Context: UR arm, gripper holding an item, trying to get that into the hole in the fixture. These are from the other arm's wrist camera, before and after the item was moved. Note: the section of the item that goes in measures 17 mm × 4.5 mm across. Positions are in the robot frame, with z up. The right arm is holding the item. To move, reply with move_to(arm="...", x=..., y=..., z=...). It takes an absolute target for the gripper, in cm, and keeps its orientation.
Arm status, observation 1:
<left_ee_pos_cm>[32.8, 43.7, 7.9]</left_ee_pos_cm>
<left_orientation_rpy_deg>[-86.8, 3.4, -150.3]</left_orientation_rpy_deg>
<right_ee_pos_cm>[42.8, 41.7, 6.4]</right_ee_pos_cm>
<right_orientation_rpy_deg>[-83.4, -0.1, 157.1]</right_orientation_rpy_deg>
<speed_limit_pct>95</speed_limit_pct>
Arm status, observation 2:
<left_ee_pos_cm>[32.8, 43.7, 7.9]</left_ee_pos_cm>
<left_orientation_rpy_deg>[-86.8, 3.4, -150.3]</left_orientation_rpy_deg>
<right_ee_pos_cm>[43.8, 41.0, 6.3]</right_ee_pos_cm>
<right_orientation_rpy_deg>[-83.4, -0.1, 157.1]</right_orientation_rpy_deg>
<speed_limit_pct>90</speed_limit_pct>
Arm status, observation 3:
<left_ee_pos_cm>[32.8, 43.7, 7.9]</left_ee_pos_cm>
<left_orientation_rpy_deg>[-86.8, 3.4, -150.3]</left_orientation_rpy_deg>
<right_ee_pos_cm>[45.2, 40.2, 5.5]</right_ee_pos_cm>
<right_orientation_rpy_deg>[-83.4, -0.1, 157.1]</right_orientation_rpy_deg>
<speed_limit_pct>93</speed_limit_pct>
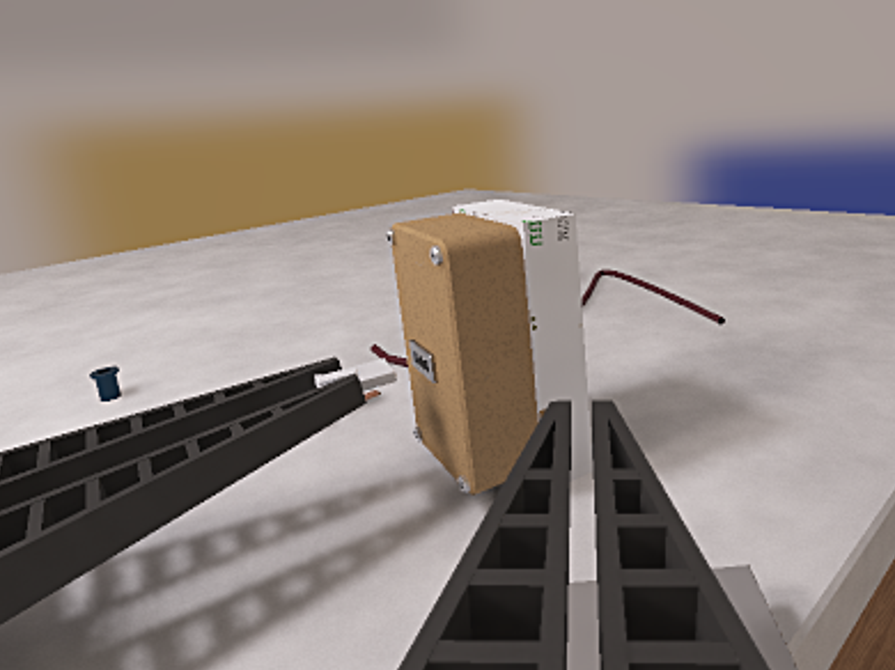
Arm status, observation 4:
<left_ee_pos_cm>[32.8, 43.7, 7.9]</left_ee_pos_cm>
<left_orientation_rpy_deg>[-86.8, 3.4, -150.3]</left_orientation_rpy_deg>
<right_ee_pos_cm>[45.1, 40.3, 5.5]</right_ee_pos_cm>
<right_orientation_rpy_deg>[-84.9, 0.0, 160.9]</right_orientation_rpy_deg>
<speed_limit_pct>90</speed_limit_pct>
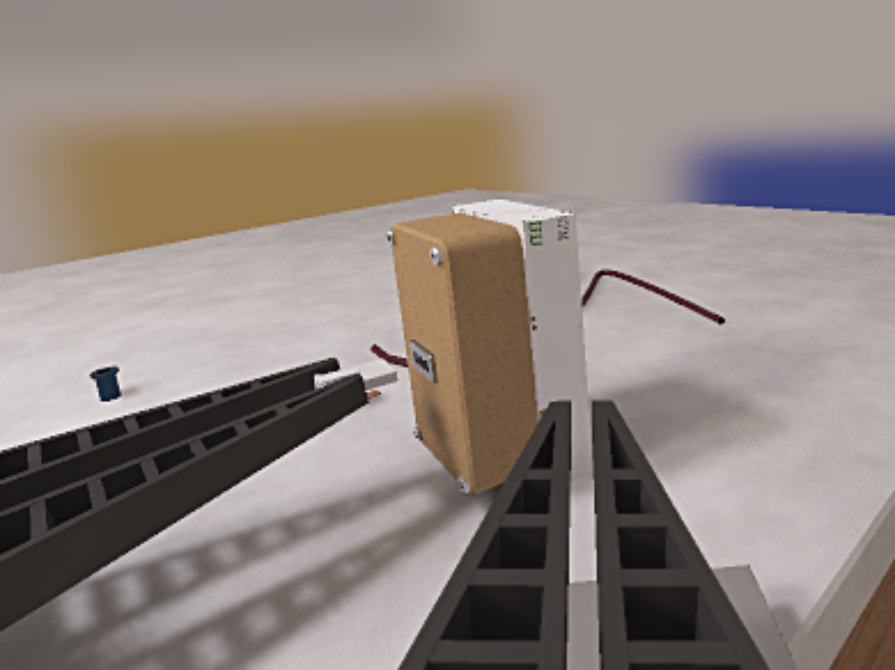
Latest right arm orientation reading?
[-84.9, 0.0, 160.9]

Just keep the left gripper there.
move_to(arm="left", x=32.8, y=43.7, z=7.9)
